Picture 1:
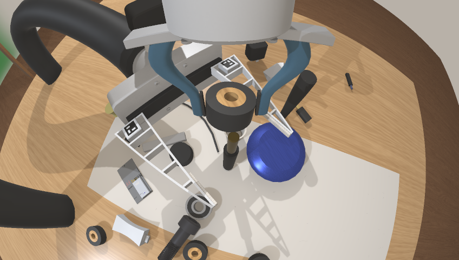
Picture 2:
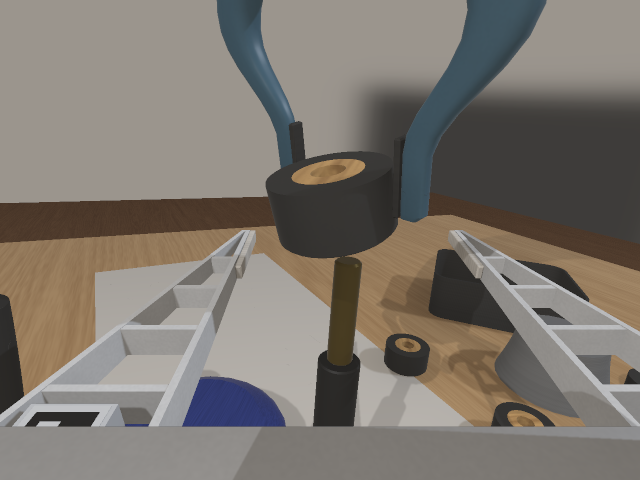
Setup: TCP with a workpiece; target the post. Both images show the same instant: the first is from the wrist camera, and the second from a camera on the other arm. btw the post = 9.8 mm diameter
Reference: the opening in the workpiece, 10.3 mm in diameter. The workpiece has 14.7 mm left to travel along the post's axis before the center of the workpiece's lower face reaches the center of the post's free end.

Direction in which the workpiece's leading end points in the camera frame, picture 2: [0.17, 0.87, 0.46]
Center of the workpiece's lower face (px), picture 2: (337,228)
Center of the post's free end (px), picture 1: (233,136)
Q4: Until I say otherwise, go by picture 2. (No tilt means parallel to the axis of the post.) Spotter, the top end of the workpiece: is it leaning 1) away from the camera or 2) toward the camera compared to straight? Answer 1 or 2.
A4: 2
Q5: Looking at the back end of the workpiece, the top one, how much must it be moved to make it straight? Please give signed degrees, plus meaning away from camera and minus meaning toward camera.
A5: +12.1°
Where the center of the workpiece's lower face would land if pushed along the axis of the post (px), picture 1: (228,122)
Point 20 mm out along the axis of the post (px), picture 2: (353,204)
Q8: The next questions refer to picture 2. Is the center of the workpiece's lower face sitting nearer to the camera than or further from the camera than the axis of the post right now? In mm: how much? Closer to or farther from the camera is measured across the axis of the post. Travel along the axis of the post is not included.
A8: Nearer, 13.3 mm
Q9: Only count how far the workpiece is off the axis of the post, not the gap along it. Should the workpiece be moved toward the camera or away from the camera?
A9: away from the camera
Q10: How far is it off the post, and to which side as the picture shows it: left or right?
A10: 4.4 mm to the left
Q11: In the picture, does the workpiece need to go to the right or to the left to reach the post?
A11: It needs to go to the right.
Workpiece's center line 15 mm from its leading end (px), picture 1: (230,100)
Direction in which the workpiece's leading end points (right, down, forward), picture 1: [-0.09, 0.59, 0.80]
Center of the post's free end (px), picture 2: (348,260)
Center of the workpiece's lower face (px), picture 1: (228,114)
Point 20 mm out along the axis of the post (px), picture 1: (235,127)
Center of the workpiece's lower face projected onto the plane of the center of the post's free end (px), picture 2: (334,273)
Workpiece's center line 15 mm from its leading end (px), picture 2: (330,182)
